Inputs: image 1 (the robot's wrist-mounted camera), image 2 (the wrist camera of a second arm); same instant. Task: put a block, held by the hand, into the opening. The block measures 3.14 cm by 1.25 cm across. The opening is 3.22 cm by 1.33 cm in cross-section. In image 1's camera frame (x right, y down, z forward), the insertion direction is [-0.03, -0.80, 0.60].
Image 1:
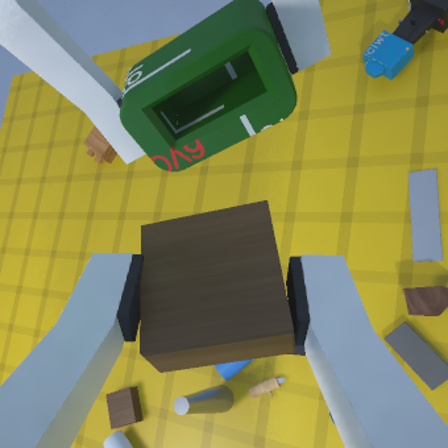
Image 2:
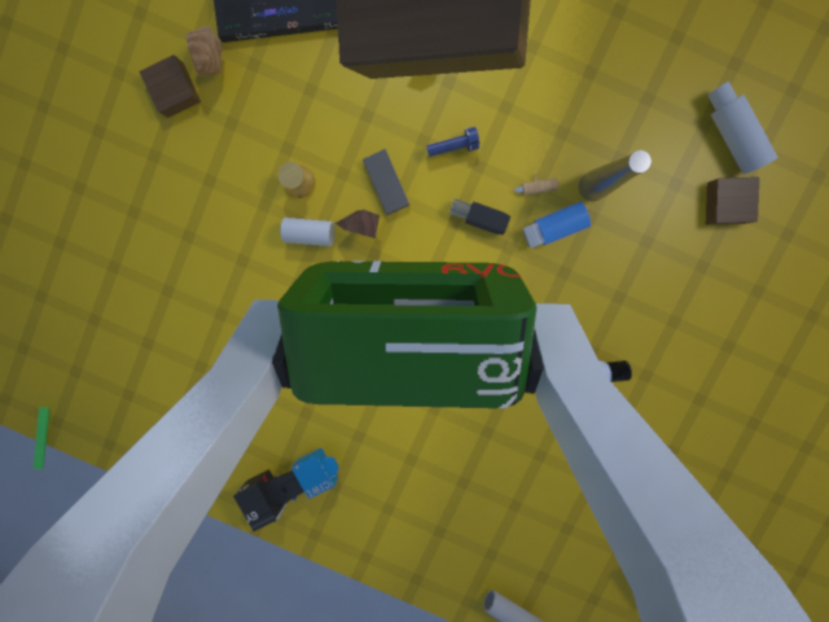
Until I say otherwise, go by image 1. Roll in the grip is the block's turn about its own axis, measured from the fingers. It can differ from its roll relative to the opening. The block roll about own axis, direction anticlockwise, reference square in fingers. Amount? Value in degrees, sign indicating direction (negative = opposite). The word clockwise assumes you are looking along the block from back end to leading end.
+10

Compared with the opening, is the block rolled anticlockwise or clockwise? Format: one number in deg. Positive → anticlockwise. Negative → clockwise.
-18

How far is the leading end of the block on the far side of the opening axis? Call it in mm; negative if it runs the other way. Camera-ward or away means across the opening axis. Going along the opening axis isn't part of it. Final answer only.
+10.2

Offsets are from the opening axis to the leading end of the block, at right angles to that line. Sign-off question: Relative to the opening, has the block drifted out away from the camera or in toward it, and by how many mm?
Out away from the camera, 10.2 mm

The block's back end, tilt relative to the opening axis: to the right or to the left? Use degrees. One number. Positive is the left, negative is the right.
-3

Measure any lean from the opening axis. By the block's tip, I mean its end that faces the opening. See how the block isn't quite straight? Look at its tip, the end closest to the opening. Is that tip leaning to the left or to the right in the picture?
Left

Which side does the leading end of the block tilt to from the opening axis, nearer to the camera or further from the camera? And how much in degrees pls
Nearer, 5°

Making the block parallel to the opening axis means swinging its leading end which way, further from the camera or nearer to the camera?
Further

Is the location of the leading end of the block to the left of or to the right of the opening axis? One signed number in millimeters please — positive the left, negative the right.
+1.5

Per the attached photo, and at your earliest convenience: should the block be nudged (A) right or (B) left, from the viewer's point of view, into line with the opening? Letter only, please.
A
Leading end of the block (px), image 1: [208, 226]
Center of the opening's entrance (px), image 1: [208, 103]
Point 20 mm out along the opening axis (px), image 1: [210, 144]
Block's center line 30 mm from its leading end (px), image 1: [218, 335]
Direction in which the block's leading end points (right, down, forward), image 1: [-0.08, -0.85, 0.52]
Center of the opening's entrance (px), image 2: [400, 287]
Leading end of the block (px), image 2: [433, 67]
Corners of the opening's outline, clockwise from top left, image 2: [330, 275], [474, 276], [481, 301], [314, 299]
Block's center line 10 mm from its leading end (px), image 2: [434, 1]
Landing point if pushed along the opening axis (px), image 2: [429, 273]
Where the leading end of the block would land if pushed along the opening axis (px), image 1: [205, 134]
